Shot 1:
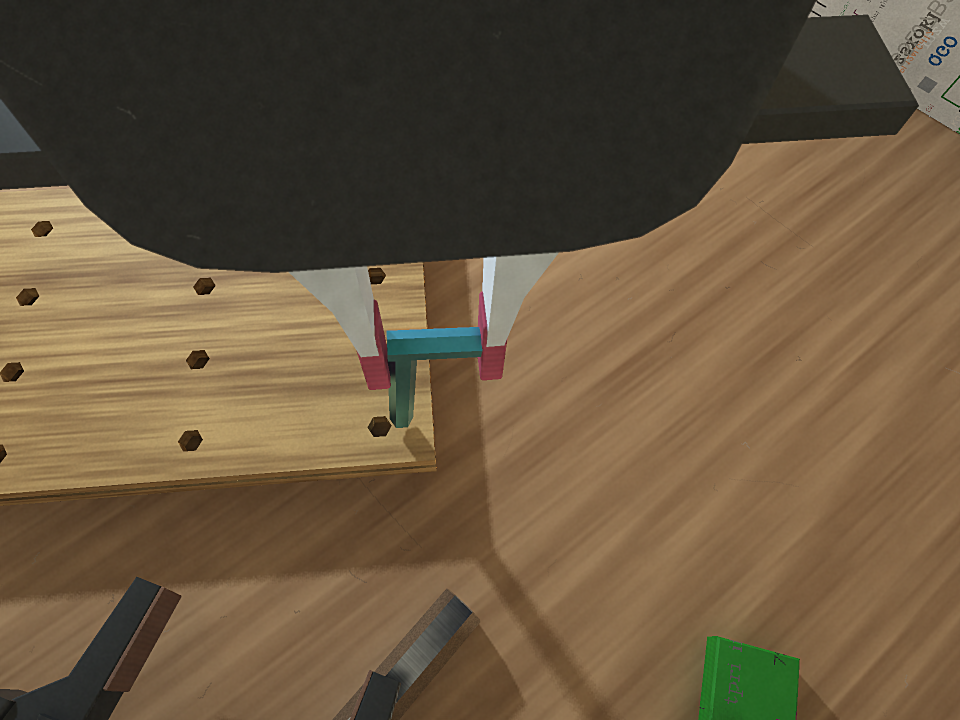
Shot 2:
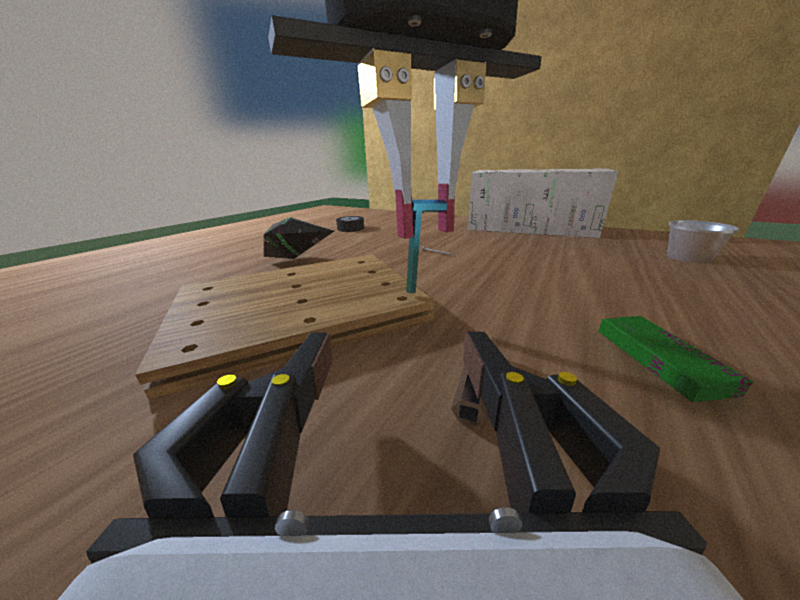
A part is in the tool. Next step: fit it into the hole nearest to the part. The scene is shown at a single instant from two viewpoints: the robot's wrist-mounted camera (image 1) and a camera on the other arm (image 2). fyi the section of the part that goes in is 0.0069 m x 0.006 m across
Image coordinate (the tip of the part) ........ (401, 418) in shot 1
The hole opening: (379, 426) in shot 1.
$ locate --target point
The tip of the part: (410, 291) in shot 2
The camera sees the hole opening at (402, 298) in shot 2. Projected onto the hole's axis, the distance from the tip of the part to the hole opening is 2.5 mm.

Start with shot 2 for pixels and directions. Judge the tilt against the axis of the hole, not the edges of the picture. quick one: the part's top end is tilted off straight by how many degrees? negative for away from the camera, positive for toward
-2°
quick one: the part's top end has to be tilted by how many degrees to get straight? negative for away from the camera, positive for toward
+2°
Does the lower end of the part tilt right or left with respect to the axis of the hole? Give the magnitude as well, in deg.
4° left
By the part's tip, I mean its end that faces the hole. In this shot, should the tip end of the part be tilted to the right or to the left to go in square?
It should be tilted to the right.
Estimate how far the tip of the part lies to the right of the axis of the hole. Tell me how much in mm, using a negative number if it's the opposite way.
5.5
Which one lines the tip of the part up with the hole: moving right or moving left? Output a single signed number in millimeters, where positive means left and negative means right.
5.5
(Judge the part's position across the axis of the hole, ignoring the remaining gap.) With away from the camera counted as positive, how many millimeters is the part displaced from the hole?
4.0 mm
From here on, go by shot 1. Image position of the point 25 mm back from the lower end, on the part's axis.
(401, 387)
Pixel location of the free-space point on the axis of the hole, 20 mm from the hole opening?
(371, 403)
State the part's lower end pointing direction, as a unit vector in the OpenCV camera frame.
[-0.12, 0.41, 0.91]
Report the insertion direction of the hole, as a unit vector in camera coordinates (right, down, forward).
[-0.03, 0.40, 0.92]
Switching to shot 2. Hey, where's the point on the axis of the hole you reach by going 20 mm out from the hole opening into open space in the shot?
(401, 267)
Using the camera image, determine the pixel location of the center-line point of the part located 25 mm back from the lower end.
(413, 251)
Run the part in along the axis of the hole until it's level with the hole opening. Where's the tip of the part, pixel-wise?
(410, 295)
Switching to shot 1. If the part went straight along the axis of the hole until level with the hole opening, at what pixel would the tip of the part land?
(402, 421)
